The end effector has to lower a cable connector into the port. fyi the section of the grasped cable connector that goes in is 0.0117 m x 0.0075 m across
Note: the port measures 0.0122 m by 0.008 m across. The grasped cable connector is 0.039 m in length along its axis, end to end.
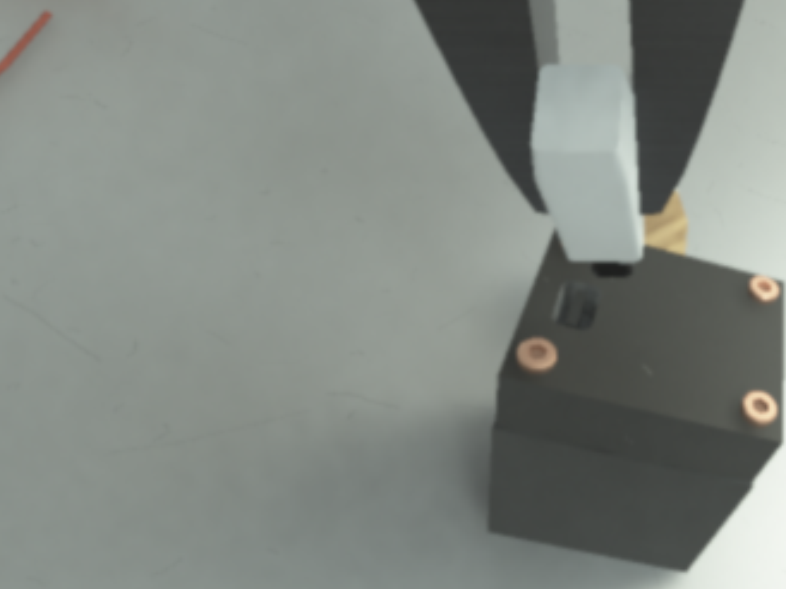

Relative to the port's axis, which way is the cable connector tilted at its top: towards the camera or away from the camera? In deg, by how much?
21 deg towards

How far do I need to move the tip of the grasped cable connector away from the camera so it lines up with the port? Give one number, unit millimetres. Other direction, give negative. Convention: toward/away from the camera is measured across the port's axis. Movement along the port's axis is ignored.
1

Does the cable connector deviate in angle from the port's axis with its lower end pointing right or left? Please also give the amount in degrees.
13 deg right

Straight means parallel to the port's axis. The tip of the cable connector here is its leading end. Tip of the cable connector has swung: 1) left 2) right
2

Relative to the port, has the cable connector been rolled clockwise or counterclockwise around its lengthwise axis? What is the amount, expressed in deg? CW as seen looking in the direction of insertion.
8 deg counterclockwise

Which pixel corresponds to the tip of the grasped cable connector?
(614, 248)

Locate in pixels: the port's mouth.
(577, 304)

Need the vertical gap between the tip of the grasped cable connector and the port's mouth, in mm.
18

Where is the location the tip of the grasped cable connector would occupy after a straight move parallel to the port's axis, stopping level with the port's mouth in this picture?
(599, 311)
